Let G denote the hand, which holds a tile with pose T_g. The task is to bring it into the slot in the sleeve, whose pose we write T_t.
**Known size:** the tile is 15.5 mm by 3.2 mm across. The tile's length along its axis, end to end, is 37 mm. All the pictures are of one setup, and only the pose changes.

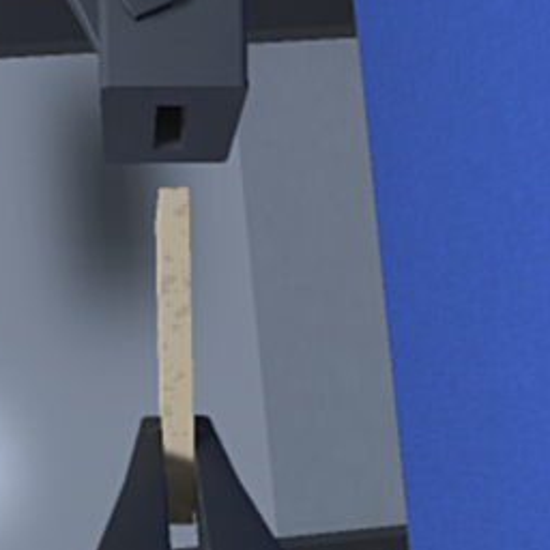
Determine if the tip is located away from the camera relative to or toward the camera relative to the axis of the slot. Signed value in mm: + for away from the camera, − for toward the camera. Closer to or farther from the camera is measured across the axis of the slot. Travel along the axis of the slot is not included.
0.0
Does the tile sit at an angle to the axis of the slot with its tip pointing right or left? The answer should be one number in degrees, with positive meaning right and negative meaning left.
0
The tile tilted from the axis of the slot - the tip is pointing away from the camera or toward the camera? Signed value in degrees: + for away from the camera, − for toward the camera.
0
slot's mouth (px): (169, 128)
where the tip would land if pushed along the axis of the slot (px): (169, 128)
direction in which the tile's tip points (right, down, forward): [-0.02, -1.00, 0.07]

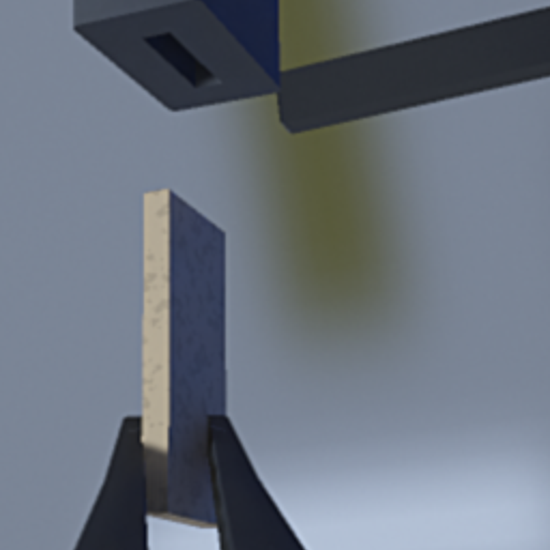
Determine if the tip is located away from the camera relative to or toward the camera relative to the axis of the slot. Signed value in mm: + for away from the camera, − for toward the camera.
0.1
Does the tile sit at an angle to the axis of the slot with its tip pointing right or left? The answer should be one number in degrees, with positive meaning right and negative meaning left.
1
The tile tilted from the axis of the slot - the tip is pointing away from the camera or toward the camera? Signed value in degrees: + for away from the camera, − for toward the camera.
4
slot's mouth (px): (183, 61)
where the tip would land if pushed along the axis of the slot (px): (184, 62)
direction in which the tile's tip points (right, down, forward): [0.00, -0.98, 0.20]

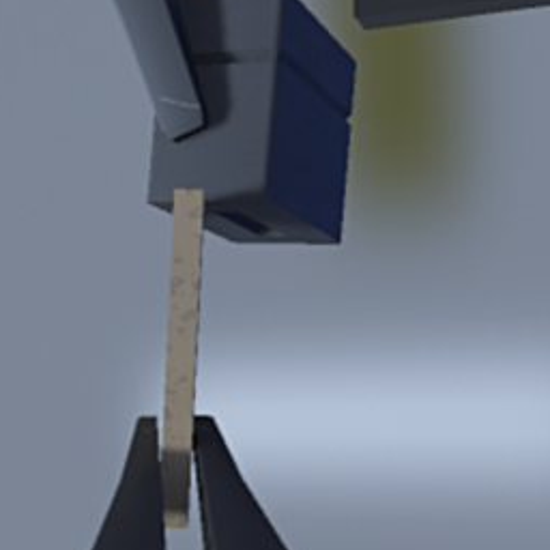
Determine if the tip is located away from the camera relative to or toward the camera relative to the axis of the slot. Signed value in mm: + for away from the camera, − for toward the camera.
-12.9
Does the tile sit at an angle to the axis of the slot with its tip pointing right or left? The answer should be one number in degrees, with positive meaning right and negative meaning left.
-2
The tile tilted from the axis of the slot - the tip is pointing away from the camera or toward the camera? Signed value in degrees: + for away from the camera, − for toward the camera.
1
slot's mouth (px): (249, 224)
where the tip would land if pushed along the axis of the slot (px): (190, 200)
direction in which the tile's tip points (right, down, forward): [0.05, -1.00, 0.02]

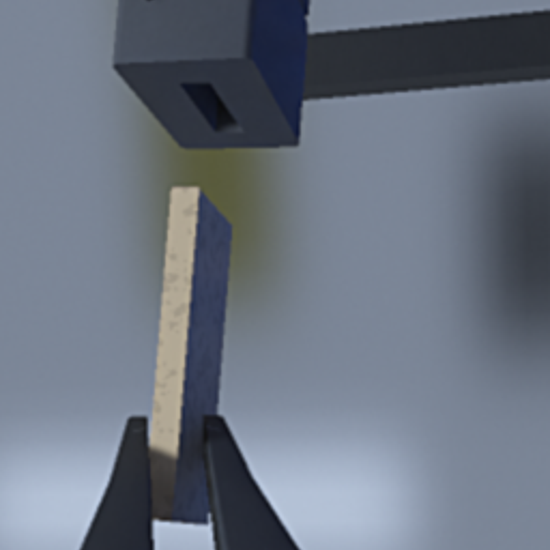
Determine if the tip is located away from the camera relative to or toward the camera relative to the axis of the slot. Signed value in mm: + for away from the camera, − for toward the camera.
-0.2
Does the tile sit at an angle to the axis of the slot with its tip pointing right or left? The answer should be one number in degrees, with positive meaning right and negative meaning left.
0
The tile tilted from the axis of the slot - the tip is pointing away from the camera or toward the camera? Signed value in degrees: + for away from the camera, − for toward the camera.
0
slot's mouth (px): (212, 108)
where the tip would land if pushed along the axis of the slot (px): (211, 108)
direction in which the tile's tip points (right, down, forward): [0.08, -0.99, 0.09]

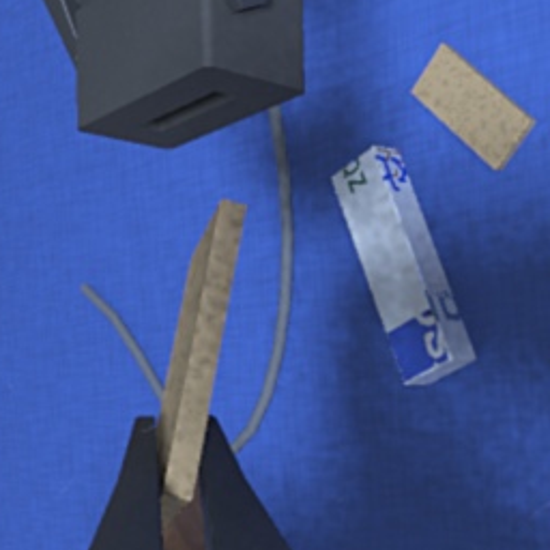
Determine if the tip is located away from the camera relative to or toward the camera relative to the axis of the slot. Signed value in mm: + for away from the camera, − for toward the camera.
-2.5
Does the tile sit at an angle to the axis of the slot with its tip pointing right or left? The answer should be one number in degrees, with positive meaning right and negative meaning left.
11
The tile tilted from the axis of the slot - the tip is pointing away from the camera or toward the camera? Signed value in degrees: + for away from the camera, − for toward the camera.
18
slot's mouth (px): (186, 112)
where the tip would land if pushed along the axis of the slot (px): (215, 104)
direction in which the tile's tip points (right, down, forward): [0.18, -0.91, 0.37]

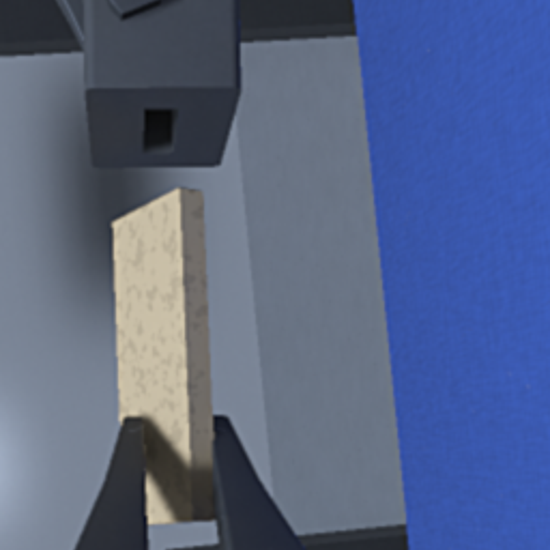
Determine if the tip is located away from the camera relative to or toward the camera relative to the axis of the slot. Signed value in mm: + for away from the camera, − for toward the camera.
6.7
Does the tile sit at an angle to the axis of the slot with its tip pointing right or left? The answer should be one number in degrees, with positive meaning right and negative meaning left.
-1
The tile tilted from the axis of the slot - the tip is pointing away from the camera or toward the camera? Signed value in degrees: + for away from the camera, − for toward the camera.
2
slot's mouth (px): (159, 131)
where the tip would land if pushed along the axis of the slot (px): (155, 149)
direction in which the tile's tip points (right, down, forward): [-0.04, -0.99, 0.10]

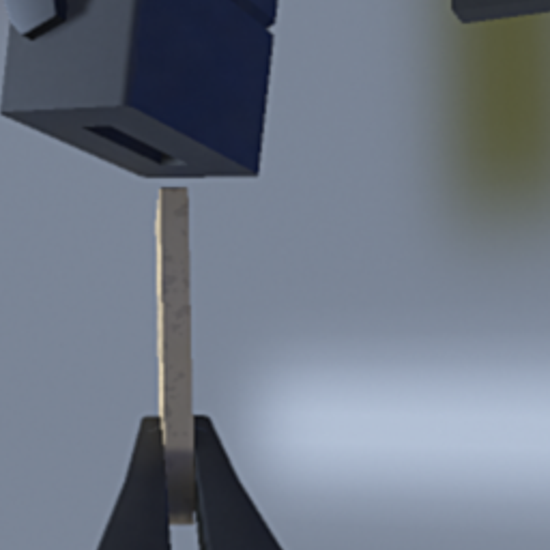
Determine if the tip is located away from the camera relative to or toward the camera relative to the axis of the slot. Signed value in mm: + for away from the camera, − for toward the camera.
12.2
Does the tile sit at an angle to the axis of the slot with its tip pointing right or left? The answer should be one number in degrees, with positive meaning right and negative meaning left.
-7
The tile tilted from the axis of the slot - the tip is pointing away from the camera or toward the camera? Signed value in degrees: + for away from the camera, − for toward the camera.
4
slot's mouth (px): (137, 146)
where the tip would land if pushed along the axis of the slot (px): (174, 175)
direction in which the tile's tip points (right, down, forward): [-0.02, -1.00, 0.07]

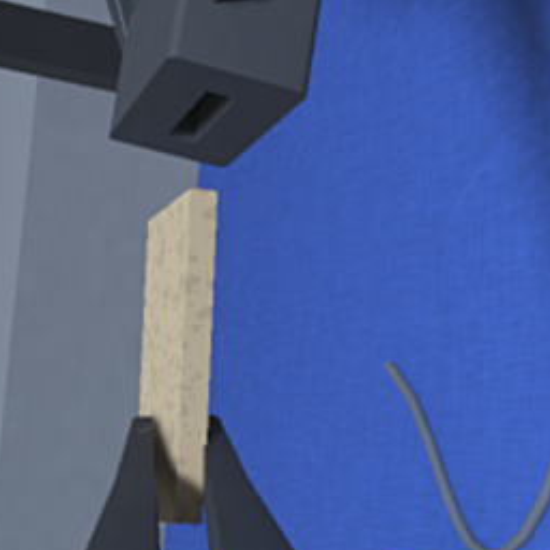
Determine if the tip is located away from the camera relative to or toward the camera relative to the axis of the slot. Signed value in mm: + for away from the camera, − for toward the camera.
2.3
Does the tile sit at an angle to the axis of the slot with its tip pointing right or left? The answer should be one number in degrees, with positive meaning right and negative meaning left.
-7
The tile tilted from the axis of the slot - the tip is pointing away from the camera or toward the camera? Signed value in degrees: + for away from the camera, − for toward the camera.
-2
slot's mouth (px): (200, 118)
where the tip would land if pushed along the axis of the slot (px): (194, 124)
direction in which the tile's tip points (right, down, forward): [0.05, -0.99, 0.09]
